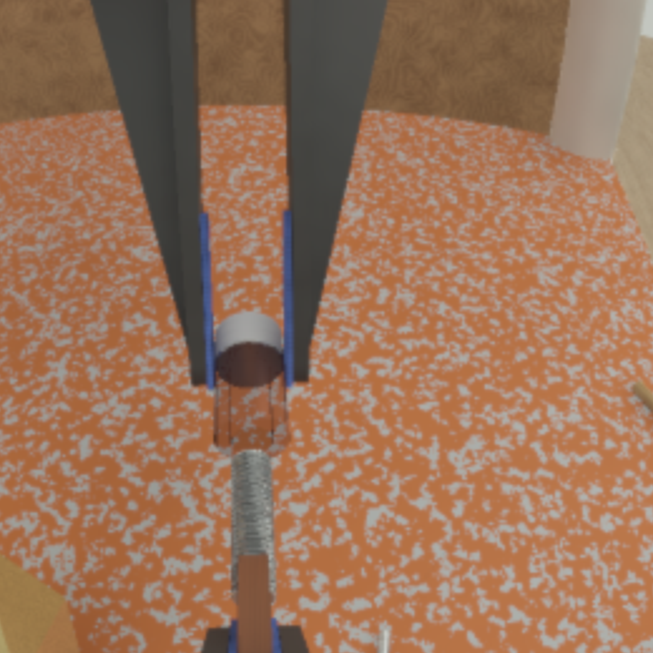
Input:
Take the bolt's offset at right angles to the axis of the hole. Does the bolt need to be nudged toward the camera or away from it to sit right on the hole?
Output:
Away from it
